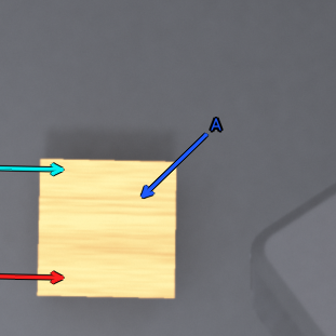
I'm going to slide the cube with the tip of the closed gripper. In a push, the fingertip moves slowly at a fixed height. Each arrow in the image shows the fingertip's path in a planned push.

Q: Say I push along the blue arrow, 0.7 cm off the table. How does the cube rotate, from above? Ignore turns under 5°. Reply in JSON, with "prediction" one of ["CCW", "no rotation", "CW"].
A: {"prediction": "no rotation"}
